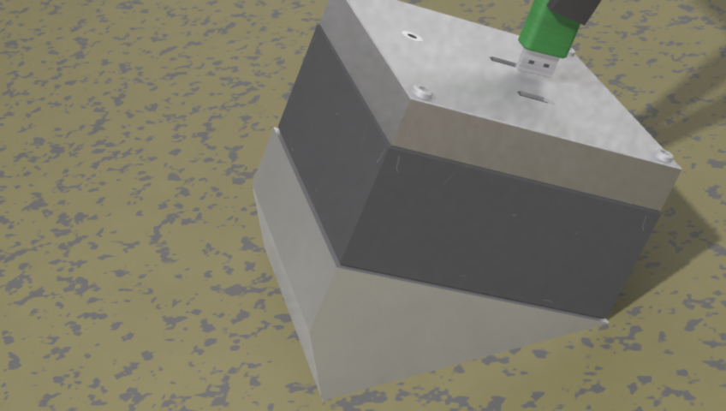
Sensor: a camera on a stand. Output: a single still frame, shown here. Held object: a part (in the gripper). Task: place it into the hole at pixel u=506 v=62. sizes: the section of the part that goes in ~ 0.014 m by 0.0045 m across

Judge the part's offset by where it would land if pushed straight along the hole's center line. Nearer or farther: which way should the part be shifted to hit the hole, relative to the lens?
Farther
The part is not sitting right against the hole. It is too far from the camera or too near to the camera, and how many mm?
Too near to the camera, by 3.6 mm.
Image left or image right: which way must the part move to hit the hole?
Image left
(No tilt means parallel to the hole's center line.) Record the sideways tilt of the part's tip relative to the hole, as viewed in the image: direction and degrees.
Right, 2°
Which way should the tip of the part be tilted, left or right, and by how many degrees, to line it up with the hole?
Left, 2 degrees
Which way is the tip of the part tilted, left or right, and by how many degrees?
Right, 2 degrees
